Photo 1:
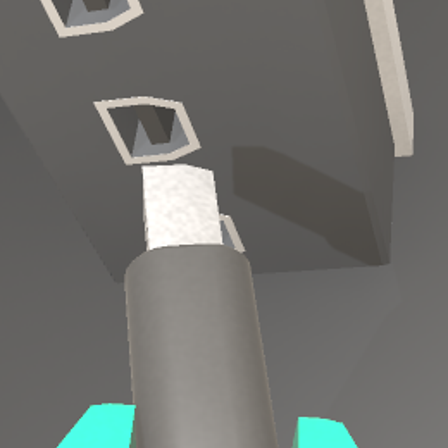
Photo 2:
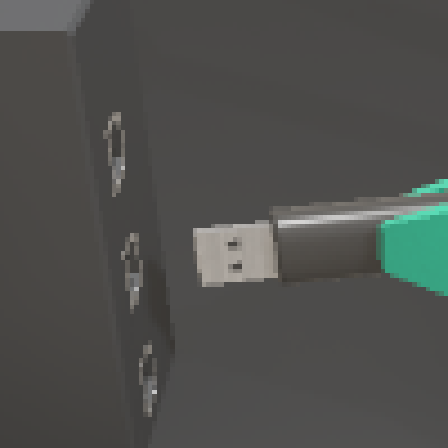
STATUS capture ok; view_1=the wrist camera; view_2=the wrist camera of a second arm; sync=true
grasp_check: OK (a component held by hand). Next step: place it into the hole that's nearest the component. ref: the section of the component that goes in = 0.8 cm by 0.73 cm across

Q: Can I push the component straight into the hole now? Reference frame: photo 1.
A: Not yet. Tilt the component's back end 11.7° left and 5.8° farther from the camera, pivoting on its tip. Turn it 17.8° counterclockwise, as seen from its back end. Shift the component 4 mm left and 2 mm farther from the camera. Then guide it straight in.
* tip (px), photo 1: (177, 189)
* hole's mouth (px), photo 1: (150, 130)
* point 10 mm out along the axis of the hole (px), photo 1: (136, 200)
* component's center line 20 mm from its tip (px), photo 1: (194, 343)
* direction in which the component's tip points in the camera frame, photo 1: [-0.11, -0.82, 0.56]
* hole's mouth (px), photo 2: (133, 268)
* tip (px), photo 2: (195, 255)
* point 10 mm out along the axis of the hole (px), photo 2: (199, 269)
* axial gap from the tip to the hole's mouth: 9 mm
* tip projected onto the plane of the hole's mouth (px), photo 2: (138, 255)
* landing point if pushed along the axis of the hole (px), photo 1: (188, 126)
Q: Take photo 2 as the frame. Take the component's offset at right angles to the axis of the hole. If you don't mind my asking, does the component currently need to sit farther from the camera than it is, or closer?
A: closer
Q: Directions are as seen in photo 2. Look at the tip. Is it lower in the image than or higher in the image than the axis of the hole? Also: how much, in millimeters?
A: 2 mm higher
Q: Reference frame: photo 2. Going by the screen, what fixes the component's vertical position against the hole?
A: Bring it lower
